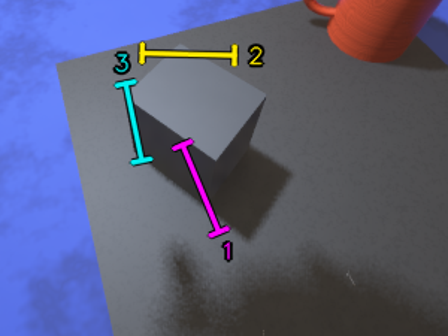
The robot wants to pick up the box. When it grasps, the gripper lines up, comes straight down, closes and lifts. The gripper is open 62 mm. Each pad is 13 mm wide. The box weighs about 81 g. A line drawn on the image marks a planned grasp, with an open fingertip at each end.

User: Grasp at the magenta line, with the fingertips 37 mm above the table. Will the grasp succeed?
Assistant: No
